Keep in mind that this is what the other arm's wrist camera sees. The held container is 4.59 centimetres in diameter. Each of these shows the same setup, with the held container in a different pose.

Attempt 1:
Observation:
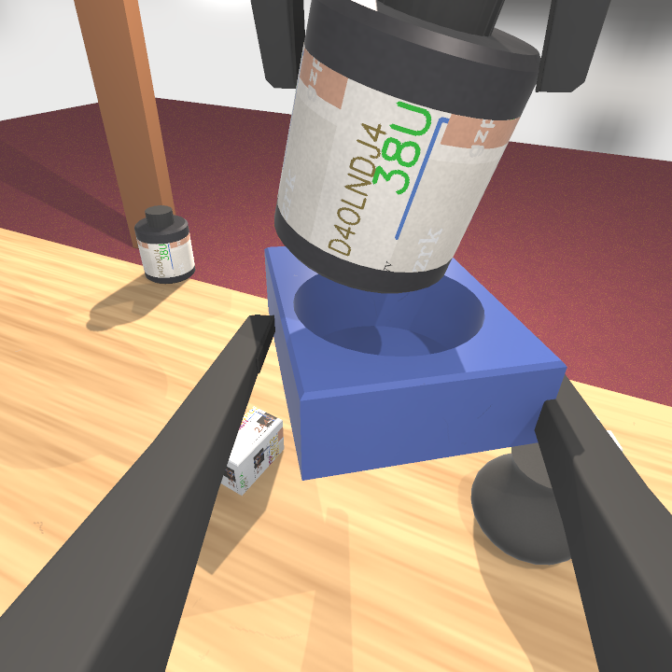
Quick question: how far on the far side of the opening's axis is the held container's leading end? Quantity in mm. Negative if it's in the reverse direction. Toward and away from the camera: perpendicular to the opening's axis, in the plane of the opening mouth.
6

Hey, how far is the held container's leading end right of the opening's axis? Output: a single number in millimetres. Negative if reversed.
-8

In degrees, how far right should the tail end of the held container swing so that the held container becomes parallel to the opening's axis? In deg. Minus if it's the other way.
-13

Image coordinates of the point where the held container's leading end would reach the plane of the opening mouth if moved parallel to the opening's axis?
(358,290)

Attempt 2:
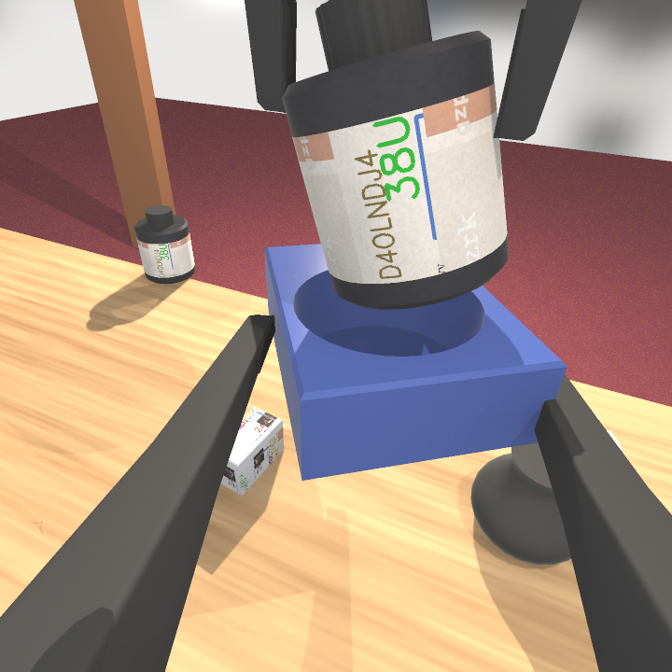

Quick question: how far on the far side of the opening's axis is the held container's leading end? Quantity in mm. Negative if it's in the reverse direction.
6

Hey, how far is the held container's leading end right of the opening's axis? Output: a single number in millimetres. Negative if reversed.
7

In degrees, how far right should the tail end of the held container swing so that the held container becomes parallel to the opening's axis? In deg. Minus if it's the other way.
16

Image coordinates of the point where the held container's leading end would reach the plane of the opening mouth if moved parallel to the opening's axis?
(415,293)

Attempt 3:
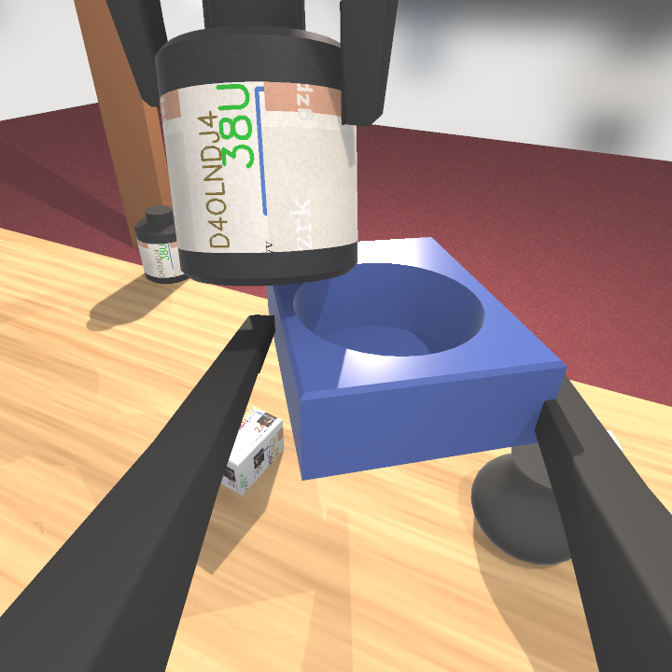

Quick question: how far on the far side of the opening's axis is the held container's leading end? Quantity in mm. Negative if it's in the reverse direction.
5

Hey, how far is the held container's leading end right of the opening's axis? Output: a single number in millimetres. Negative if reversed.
-31

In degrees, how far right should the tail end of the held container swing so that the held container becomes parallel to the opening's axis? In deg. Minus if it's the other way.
3

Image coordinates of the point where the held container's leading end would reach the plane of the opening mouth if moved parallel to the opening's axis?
(272,290)
